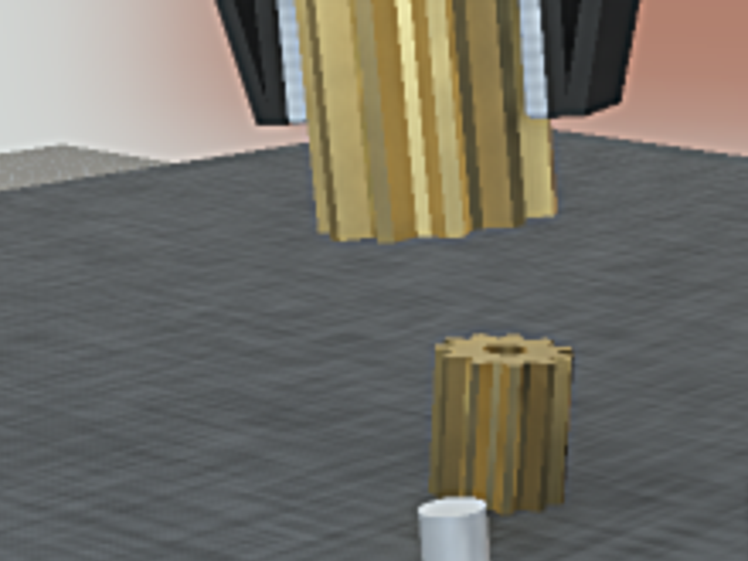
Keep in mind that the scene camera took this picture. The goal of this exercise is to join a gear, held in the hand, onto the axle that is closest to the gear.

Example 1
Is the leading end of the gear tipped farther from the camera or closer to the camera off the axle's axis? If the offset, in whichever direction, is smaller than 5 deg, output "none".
none
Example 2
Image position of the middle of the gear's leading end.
(438, 220)
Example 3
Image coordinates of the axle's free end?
(452, 507)
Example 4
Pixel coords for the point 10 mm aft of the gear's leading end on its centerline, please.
(428, 104)
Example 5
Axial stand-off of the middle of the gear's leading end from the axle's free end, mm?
26.4 mm
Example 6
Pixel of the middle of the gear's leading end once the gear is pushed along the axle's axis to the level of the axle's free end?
(461, 507)
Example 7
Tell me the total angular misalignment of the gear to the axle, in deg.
1
